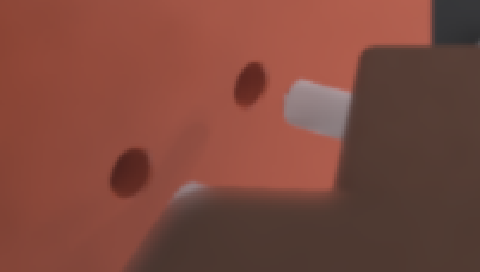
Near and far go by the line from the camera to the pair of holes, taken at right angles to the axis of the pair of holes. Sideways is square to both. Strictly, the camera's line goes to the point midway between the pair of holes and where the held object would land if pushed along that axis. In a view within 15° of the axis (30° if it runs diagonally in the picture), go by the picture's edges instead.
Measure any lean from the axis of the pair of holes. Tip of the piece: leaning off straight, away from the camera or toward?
Toward

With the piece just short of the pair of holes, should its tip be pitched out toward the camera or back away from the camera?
Back away from the camera

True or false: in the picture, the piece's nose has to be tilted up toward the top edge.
True

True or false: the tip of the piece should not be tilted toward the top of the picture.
False

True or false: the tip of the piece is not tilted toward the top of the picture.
True

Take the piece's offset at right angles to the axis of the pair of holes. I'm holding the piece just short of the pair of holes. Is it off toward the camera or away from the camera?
It's off toward the camera.

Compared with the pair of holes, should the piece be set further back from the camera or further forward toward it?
Further back
